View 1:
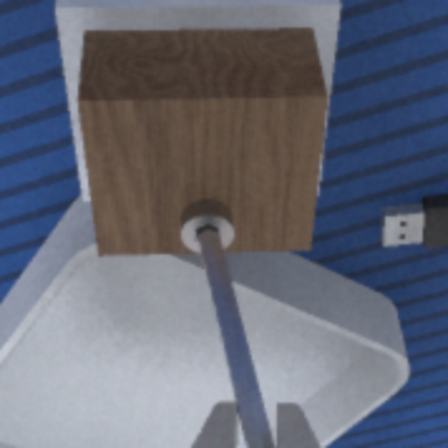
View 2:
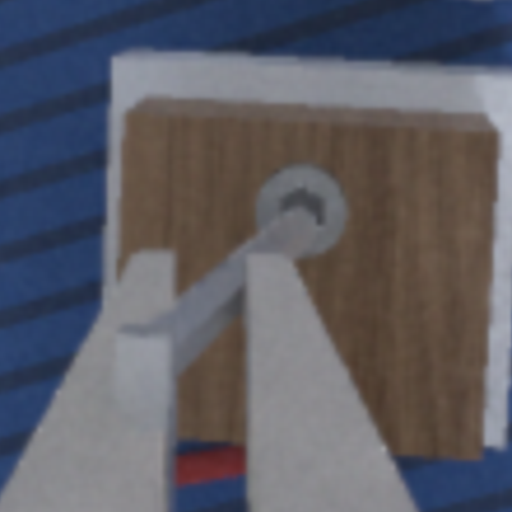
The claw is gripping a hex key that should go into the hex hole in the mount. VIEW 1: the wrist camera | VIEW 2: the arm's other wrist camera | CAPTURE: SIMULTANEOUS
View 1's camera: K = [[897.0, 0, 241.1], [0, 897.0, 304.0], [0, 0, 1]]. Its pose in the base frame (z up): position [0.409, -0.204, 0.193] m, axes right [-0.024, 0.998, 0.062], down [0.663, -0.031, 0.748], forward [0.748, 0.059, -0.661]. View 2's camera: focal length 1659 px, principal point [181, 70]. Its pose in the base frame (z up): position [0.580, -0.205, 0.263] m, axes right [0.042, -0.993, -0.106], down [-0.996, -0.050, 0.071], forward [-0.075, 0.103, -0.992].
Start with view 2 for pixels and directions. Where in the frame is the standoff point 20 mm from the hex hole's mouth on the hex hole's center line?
[294, 238]
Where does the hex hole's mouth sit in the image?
[300, 212]
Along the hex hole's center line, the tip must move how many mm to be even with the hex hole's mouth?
2.3 mm
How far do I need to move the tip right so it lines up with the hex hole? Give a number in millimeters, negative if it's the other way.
0.1
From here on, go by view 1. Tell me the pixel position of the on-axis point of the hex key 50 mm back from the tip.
[255, 427]
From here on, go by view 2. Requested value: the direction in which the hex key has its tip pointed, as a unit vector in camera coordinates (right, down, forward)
[0.24, -0.06, 0.97]
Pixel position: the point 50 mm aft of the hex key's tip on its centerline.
[212, 303]
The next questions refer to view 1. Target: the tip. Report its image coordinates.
[208, 237]
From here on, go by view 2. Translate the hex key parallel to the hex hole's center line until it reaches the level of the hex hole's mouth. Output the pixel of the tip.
[300, 223]
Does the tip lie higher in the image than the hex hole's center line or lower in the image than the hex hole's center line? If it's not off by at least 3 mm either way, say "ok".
ok
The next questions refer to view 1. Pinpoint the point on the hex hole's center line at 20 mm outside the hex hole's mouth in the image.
[211, 302]
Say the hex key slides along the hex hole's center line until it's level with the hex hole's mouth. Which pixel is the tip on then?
[207, 230]
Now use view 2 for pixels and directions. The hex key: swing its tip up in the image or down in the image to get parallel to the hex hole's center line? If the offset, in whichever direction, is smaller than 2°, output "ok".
ok
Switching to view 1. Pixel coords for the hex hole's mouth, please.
[207, 234]
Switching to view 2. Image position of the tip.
[299, 226]
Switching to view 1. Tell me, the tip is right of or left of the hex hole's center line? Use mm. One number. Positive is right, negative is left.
0.1
